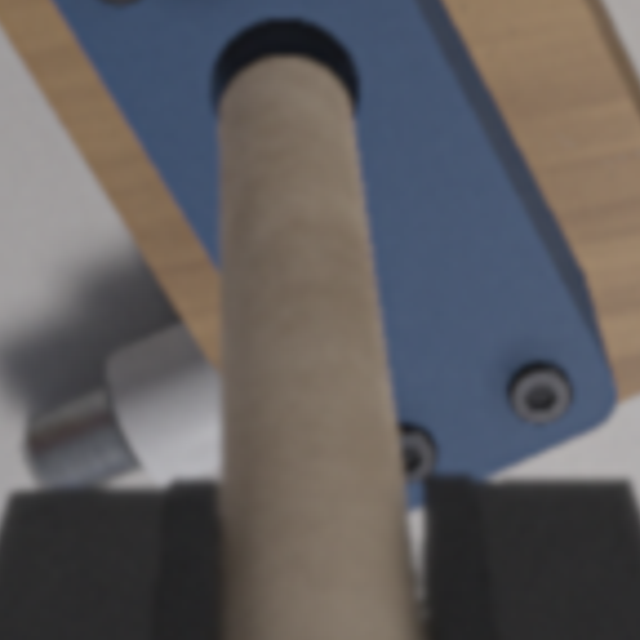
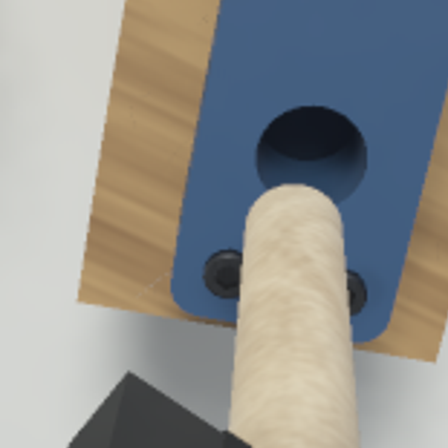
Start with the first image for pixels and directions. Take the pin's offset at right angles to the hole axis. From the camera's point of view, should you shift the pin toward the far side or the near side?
The far side
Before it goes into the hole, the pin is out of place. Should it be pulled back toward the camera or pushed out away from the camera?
Pushed out
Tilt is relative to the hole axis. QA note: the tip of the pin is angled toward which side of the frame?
Left
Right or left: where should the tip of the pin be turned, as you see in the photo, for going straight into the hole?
right
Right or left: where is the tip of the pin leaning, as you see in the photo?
left
